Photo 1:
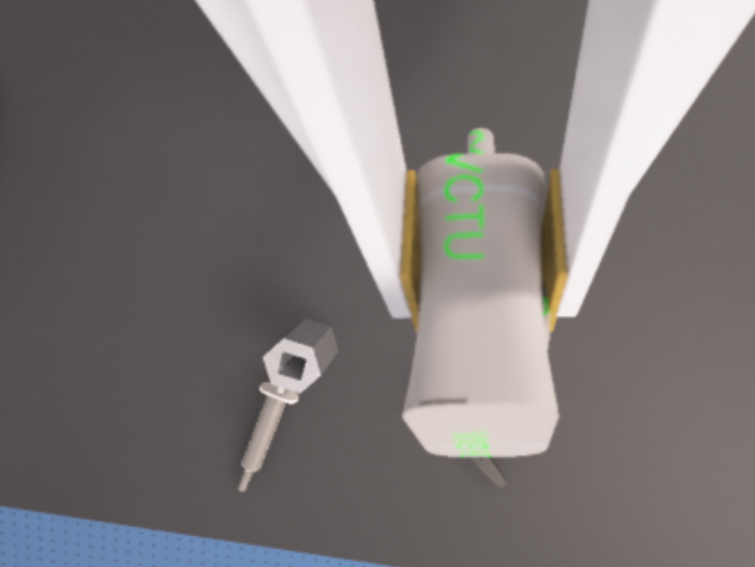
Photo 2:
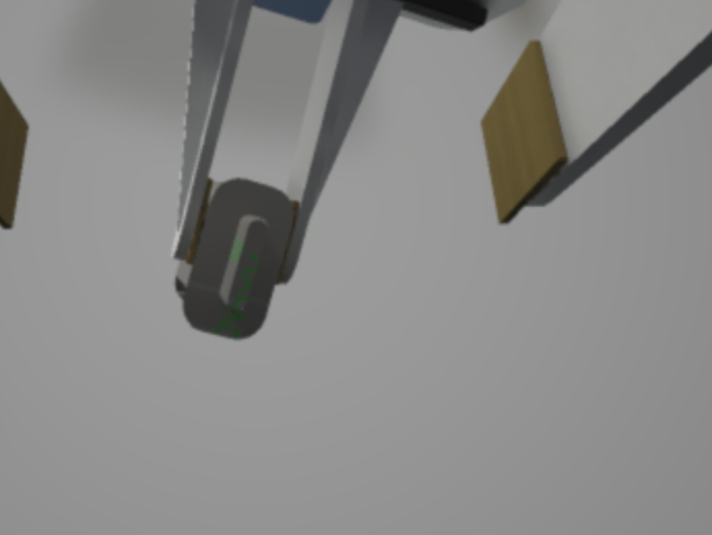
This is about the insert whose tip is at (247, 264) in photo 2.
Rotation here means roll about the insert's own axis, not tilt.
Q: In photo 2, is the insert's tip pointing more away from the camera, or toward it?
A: toward

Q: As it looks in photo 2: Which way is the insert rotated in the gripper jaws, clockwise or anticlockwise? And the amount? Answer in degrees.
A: 2° clockwise
